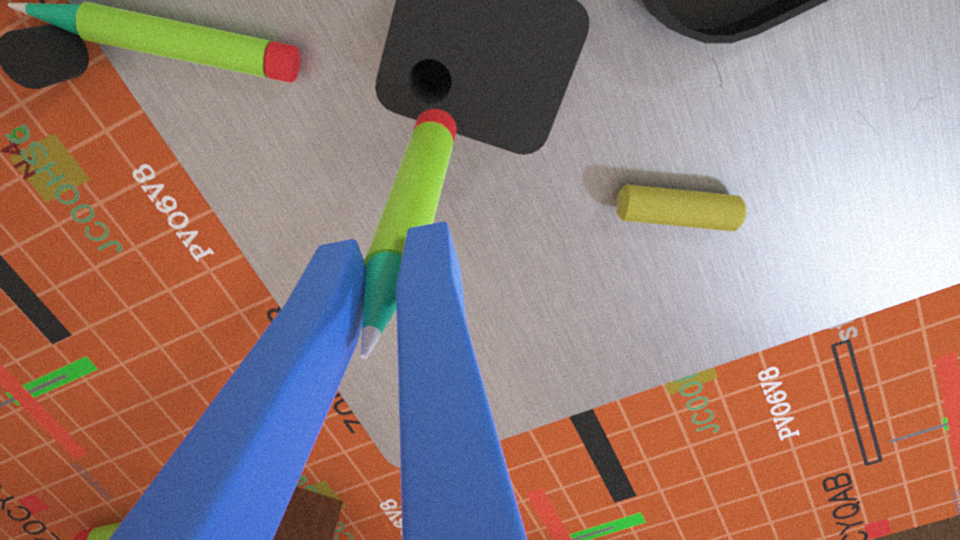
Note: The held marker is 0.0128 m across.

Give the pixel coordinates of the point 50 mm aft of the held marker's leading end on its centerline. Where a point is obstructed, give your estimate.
(408,214)

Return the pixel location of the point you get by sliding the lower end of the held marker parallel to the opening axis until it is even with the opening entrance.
(438,120)

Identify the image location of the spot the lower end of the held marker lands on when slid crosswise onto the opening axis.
(427,86)

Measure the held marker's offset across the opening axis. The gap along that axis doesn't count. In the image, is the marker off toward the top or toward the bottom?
Bottom

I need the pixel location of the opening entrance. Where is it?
(430,81)

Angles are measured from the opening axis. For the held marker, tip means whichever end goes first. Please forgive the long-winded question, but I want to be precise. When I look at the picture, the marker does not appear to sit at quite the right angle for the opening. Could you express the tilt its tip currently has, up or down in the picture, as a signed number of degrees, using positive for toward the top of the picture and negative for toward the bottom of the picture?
+11.6°

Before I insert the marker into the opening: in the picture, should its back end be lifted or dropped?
Lifted

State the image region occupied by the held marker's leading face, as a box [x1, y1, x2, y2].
[419, 110, 453, 142]

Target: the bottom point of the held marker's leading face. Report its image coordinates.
(437,142)

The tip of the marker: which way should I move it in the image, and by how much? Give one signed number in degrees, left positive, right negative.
3.6°

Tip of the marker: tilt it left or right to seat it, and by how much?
Left by 3.6°

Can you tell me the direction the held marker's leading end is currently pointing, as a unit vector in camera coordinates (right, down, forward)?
[0.09, -0.62, 0.78]

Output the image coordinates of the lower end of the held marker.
(436,126)
